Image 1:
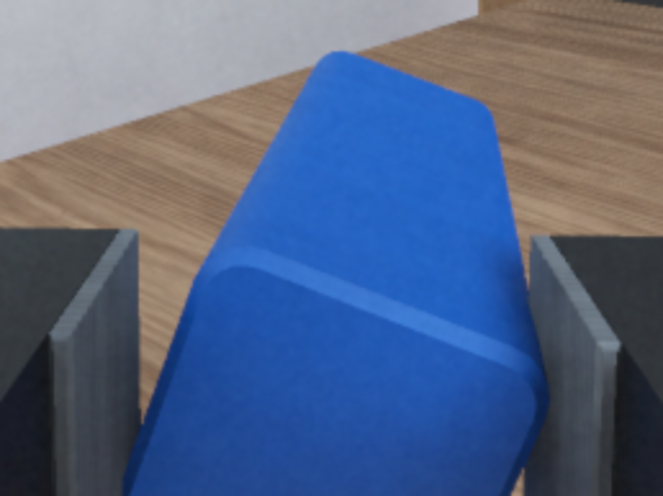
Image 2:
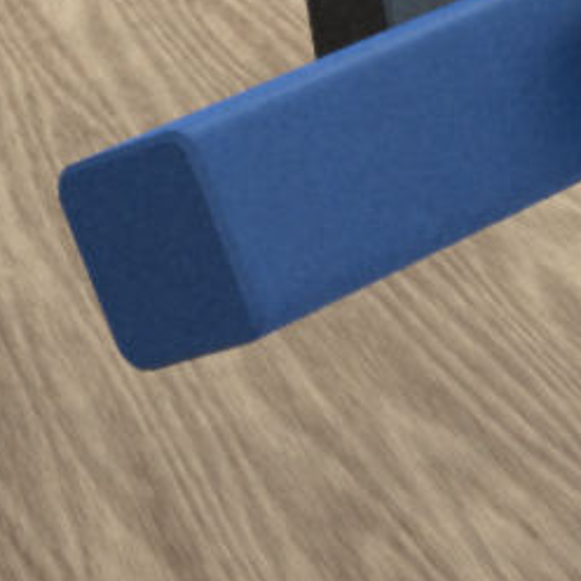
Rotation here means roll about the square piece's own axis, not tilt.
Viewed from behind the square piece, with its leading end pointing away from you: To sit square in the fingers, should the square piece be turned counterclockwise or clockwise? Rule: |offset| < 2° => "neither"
counterclockwise
